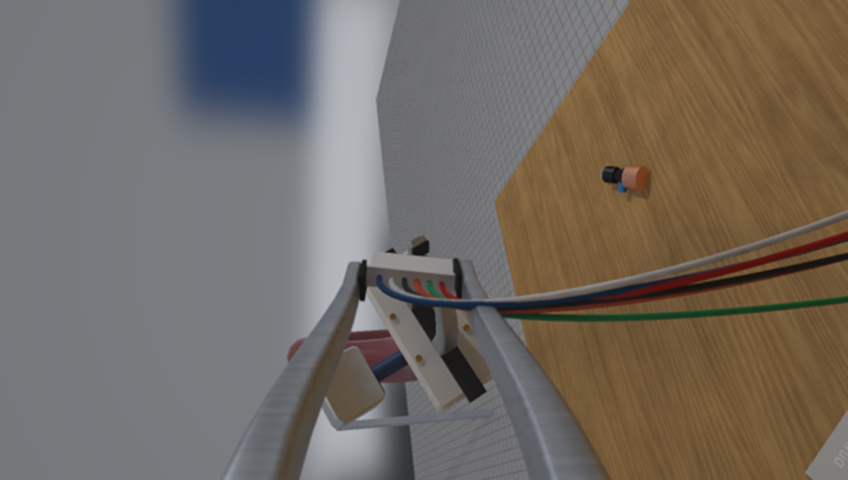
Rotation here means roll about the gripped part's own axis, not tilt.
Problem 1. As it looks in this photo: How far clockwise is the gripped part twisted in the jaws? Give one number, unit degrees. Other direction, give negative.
+7

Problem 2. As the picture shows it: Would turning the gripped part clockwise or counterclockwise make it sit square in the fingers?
counterclockwise
